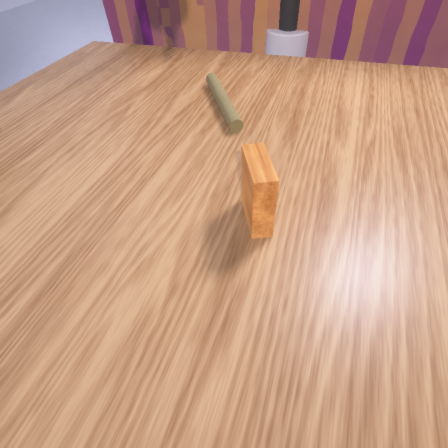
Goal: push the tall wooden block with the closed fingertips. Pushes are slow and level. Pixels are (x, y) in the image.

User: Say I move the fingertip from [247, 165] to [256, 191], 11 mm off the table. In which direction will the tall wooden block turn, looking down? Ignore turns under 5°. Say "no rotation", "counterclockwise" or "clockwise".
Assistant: no rotation
